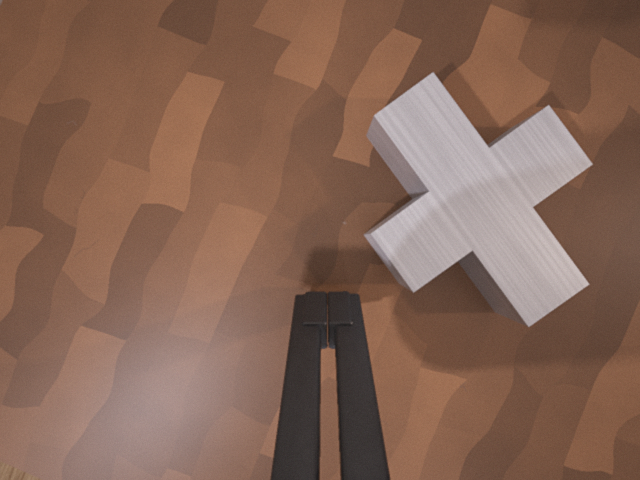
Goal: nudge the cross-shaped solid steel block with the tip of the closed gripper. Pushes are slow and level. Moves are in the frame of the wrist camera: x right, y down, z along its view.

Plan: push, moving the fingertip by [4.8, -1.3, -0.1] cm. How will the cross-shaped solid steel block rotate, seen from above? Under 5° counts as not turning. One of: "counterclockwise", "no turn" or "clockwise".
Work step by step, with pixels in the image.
The push goes from [327, 303] to [446, 271].
In the image, it goes mostly right.
The center of mass is at [466, 202].
The push's line passes below the center of mass.
Pushing right, below the center of mass, turns it counterclockwise.
Answer: counterclockwise
